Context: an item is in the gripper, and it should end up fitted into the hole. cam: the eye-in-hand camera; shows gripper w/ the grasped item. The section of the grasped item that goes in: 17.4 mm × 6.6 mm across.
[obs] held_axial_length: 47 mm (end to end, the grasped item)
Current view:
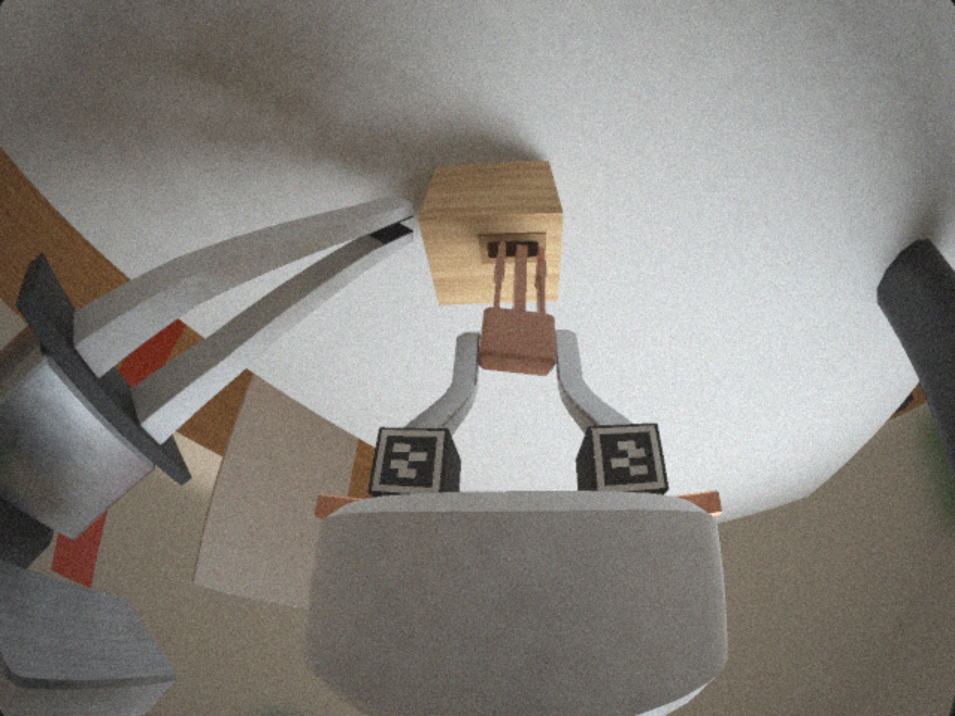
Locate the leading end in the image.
(520, 251)
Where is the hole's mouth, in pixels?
(512, 249)
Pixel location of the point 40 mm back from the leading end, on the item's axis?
(517, 345)
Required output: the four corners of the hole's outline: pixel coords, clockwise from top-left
(486, 242), (538, 240), (538, 256), (488, 258)
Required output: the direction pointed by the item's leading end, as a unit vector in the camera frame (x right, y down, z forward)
[0.10, -0.85, 0.51]
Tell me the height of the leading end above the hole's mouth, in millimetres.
1.2 mm
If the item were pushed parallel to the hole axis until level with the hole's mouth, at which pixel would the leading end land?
(520, 249)
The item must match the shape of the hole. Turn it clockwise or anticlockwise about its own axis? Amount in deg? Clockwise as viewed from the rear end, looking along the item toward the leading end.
anticlockwise, 9.3°
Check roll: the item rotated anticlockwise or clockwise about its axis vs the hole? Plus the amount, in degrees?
clockwise, 9.3°
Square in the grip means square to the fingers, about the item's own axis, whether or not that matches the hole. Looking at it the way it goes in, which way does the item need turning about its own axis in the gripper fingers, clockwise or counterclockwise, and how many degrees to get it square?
9.1° counterclockwise
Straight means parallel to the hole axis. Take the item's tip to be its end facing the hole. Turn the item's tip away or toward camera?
away
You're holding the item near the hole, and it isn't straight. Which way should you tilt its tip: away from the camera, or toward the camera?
away
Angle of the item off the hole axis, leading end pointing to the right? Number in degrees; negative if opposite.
+3.7
